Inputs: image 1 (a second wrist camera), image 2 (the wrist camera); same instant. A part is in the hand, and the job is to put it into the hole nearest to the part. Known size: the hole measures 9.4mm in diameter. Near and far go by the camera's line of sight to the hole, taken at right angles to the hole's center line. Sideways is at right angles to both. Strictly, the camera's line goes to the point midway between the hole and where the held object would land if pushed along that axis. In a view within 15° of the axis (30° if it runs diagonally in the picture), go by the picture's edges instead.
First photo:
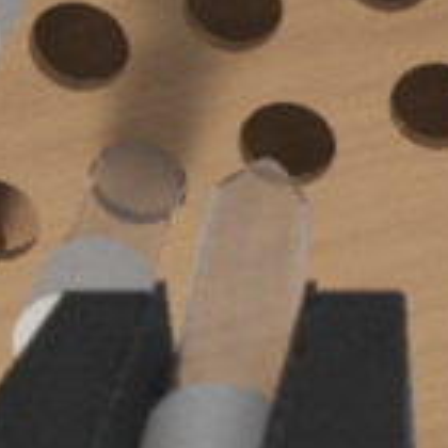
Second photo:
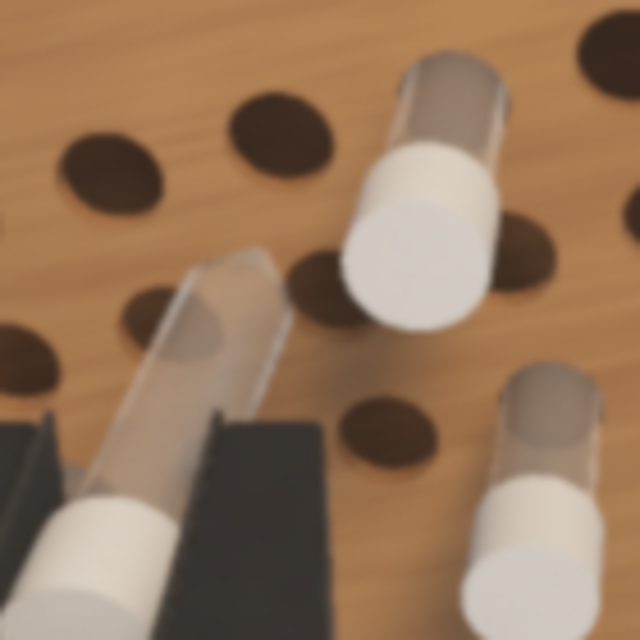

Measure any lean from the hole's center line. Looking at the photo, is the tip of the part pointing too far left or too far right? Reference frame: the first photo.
It's pointing too far left.

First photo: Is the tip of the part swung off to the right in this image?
No.

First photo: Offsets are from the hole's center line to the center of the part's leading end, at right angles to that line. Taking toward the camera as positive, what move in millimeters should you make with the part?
-4.2 mm

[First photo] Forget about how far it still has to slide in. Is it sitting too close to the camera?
Yes

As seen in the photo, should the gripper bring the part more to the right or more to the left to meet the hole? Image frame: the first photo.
It should bring it more to the right.

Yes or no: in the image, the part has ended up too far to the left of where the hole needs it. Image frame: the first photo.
Yes

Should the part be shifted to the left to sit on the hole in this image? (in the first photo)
No
